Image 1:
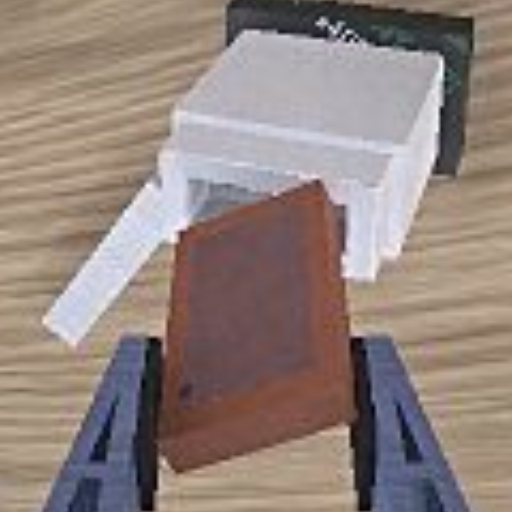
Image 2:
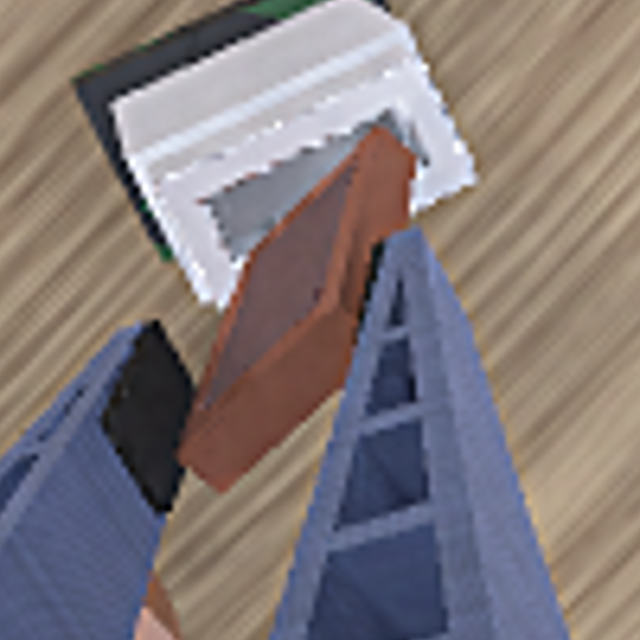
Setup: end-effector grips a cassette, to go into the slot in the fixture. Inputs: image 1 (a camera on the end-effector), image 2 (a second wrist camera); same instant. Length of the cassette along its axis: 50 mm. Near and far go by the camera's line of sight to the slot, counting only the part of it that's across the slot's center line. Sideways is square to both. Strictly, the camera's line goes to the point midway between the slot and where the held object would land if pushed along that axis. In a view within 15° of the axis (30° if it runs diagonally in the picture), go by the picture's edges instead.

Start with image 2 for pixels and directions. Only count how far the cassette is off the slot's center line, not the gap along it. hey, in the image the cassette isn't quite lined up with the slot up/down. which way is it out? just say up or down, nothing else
down
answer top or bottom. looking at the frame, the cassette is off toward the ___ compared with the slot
bottom
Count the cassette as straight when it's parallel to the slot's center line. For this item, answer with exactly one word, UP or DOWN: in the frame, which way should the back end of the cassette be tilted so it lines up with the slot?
UP
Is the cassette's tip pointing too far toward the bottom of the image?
No
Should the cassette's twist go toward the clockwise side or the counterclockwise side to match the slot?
clockwise
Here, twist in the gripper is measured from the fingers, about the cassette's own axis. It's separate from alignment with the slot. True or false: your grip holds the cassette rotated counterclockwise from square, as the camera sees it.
True
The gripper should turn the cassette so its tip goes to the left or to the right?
So the tip goes to the left.
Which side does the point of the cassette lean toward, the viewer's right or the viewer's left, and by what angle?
The viewer's right, 17°
